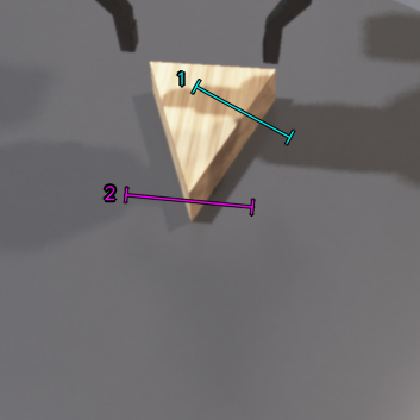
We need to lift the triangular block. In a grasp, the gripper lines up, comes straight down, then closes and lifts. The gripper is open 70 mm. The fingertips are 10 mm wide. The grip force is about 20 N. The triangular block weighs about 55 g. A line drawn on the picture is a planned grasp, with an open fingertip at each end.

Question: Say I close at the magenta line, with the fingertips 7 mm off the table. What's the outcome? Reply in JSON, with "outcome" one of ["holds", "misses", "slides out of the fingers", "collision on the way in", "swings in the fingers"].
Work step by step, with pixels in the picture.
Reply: Open fingertips: (126, 194) and (252, 207)
Way in: clear.
The fingers overlap it by 18 mm from their tips.
Width at the pads: 9 mm
Once gripped, the pads press on it about 20° from head-on.
Weight: about 55 g
Center of mass: (206, 120), 57 mm horizontally from the middle of where it's gripped
The pads can hold that.
Answer: {"outcome": "holds"}
